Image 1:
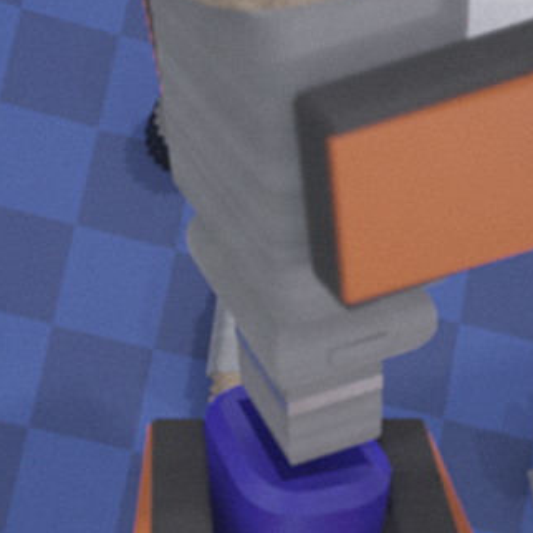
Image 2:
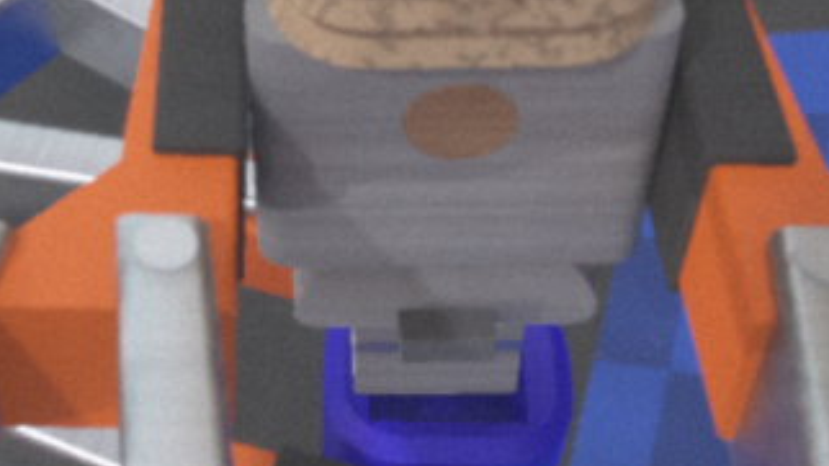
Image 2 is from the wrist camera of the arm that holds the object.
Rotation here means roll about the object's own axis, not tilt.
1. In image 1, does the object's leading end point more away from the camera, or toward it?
Away
